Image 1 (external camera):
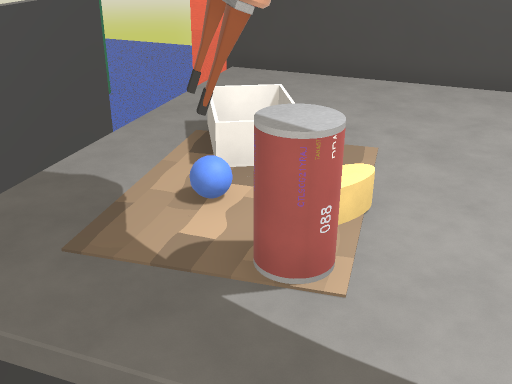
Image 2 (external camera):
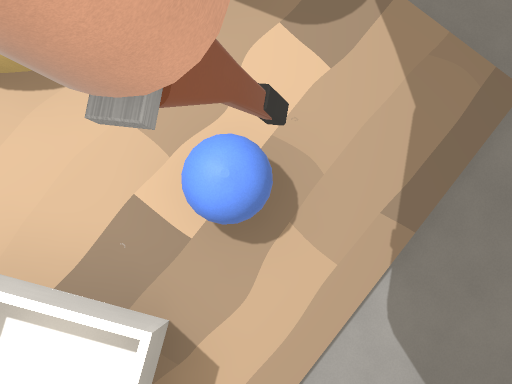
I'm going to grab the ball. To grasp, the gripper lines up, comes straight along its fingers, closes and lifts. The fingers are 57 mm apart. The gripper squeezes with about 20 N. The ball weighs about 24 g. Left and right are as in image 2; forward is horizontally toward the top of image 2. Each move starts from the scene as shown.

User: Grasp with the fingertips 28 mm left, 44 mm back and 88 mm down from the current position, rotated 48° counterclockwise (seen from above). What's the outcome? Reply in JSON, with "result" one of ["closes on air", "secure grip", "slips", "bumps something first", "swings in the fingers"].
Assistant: {"result": "secure grip"}

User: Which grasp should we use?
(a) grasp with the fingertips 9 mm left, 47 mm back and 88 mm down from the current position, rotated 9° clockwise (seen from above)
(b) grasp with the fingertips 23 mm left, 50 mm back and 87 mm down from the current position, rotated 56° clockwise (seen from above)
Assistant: (b)

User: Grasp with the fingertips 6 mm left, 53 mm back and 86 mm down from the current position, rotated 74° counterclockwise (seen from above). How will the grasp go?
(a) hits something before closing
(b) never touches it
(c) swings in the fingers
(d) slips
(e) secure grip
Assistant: a

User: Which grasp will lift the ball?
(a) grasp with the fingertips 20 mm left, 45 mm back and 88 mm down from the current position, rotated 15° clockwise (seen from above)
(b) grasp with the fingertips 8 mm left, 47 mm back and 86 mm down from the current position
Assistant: (a)

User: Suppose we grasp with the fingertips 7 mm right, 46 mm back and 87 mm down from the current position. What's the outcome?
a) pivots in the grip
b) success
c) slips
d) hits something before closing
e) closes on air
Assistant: e

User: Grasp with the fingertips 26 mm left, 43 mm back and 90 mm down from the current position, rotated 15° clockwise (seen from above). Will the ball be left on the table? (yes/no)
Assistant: no

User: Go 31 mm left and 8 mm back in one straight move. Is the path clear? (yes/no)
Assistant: yes

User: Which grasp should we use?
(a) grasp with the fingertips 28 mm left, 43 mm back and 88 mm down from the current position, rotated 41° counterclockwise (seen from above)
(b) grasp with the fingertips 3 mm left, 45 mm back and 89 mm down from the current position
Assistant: (a)
